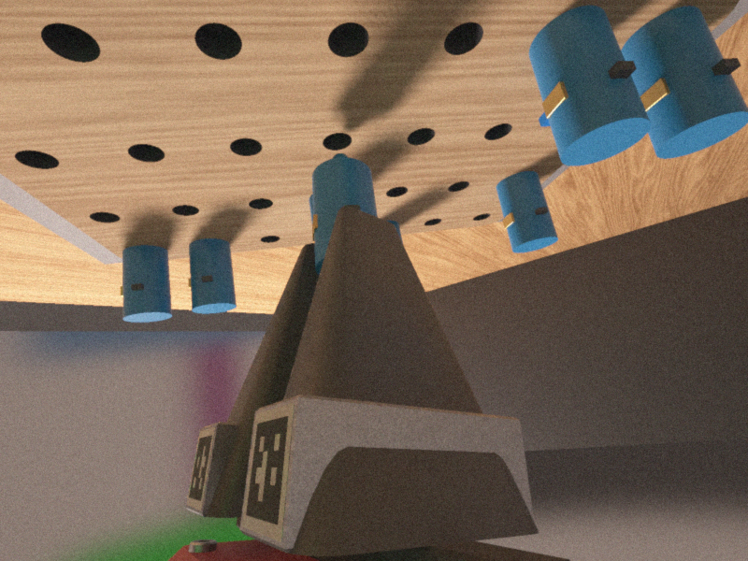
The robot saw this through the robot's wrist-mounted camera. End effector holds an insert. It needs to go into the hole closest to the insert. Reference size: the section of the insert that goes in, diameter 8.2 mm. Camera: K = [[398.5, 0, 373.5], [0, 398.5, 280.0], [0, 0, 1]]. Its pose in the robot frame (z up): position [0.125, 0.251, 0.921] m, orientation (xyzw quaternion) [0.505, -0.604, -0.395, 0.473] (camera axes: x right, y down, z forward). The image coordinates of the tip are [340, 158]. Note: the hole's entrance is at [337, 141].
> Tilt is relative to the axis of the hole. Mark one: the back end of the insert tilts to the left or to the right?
left
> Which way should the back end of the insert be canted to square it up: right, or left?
It should be canted right.
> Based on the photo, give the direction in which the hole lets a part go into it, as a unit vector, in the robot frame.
[0.00, 0.00, -1.00]
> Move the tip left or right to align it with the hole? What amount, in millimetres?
0.0 mm
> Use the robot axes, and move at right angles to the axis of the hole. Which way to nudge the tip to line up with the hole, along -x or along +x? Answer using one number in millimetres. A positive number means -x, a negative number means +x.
0.0
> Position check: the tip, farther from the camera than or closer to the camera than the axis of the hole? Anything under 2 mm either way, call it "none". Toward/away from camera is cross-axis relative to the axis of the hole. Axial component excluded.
none
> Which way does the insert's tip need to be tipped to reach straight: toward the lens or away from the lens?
Toward the lens, by 10°.
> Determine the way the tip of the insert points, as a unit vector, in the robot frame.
[-0.17, -0.06, -0.98]
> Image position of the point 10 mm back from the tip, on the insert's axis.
[342, 187]
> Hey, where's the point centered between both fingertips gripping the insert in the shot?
[345, 234]
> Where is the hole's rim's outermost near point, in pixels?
[335, 133]
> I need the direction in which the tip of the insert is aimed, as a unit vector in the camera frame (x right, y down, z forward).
[-0.10, -0.91, 0.40]
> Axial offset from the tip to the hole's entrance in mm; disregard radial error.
5.4 mm
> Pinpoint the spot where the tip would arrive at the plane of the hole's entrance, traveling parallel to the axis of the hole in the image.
[337, 141]
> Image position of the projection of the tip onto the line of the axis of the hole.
[340, 158]
